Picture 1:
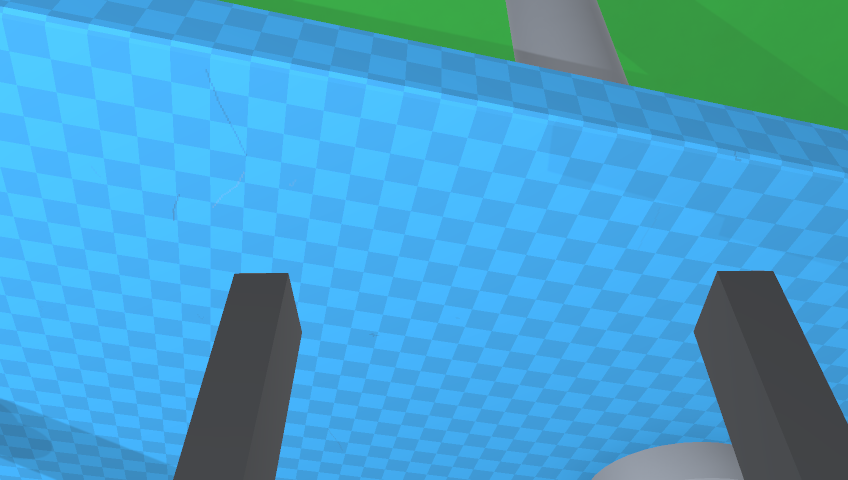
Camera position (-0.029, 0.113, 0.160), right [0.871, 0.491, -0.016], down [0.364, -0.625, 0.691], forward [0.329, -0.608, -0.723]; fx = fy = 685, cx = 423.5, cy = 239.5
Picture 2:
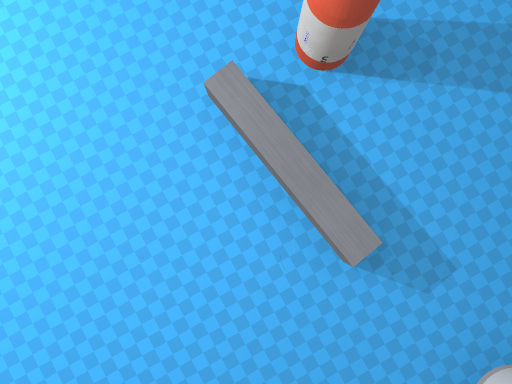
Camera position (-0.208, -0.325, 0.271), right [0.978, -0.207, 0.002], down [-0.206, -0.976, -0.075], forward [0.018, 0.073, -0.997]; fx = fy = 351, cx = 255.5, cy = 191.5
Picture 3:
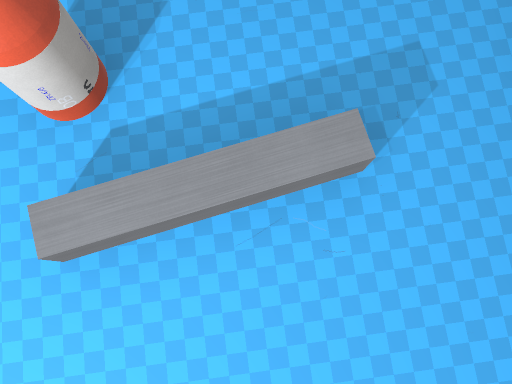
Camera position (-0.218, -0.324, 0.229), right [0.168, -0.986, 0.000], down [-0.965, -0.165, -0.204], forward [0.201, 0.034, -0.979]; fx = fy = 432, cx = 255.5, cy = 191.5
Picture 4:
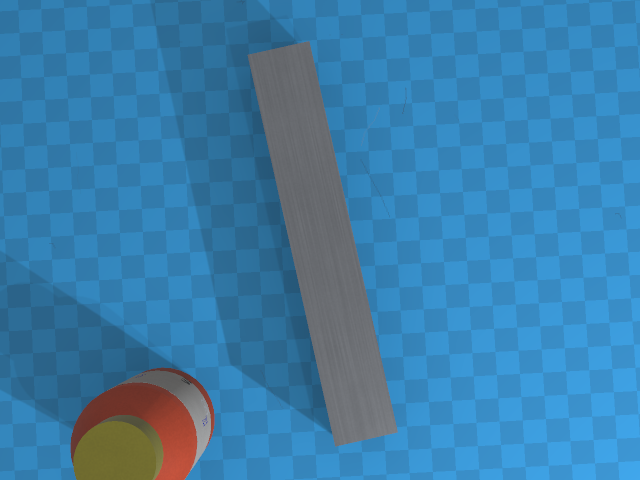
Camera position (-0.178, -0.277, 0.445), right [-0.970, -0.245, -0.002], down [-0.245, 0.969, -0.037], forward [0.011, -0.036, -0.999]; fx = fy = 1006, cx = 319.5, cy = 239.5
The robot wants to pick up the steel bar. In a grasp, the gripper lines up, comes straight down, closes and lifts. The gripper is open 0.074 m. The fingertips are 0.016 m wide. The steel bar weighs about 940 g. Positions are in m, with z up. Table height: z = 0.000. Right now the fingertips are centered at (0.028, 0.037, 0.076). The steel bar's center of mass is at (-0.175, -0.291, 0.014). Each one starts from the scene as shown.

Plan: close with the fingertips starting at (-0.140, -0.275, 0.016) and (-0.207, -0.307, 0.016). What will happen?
It's held firmly, and lifts cleanly.

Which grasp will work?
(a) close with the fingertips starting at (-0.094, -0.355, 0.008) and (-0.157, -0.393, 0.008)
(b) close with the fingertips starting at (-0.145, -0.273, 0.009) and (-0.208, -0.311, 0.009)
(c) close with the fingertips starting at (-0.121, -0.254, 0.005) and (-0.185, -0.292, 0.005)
(b)

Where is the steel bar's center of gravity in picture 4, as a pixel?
(322, 243)

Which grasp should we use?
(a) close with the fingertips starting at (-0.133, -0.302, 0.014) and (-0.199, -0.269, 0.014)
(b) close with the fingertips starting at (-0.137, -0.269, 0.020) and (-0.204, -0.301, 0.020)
(b)

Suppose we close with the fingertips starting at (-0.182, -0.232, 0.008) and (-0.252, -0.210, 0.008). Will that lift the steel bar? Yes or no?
No

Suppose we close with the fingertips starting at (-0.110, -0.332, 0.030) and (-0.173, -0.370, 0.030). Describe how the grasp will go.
The fingers miss it, and close on air.

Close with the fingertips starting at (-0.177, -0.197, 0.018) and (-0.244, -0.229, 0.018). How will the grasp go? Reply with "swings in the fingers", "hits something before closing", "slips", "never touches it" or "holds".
swings in the fingers

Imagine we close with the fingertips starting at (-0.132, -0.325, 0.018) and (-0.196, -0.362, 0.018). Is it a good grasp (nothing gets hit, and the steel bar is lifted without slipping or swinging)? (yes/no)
no

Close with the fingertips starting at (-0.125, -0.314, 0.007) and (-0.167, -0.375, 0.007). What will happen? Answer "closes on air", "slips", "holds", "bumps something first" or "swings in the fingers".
swings in the fingers
